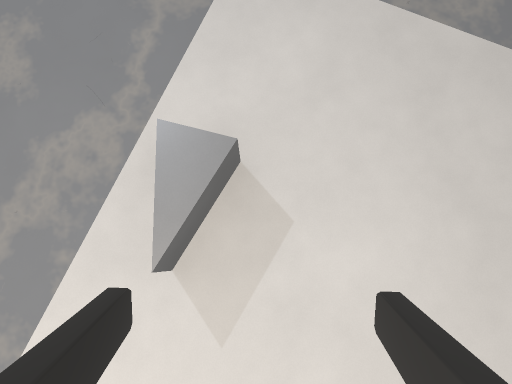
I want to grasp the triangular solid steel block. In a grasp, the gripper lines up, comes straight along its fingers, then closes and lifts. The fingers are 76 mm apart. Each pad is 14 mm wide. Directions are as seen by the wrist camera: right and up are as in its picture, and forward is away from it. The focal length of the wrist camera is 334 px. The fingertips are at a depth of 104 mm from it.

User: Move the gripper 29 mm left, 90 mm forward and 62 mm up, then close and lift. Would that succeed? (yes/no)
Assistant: yes
